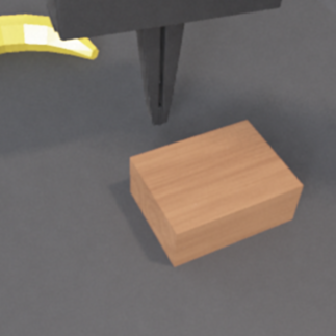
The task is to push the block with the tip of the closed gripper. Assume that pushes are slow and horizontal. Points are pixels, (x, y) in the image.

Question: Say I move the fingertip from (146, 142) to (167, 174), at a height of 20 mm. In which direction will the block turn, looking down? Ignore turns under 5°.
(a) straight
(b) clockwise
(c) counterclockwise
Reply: c
